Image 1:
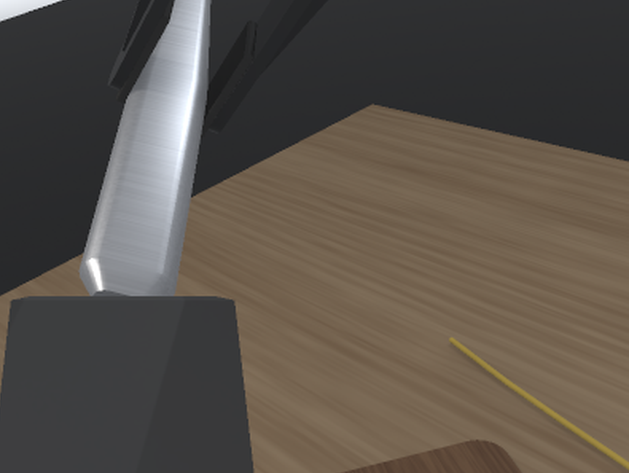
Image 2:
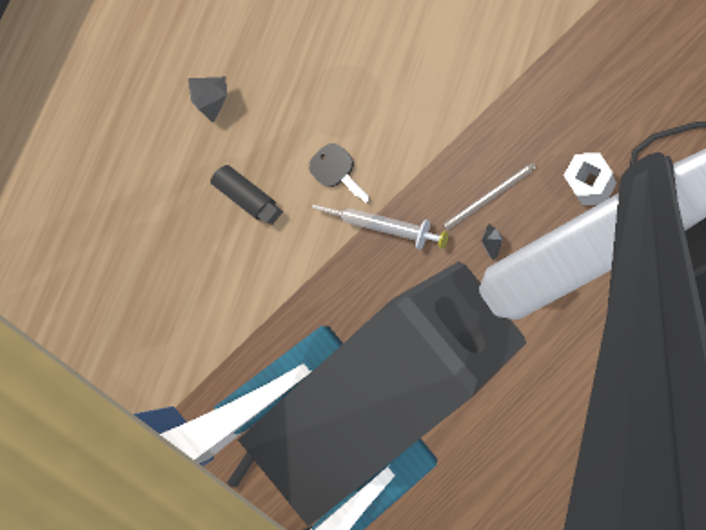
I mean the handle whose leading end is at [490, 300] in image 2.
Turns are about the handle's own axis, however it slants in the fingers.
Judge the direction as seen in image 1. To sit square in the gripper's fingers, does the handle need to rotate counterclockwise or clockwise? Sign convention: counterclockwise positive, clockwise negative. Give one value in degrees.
-14
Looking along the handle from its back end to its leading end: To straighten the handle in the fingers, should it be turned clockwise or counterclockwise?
Counterclockwise
